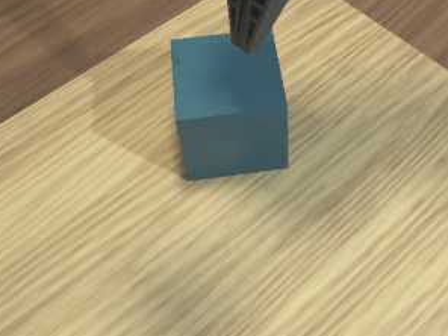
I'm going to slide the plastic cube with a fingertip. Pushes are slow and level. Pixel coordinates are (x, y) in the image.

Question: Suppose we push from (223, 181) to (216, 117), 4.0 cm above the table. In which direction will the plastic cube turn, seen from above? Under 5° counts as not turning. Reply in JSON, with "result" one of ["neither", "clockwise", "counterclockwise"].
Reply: {"result": "clockwise"}
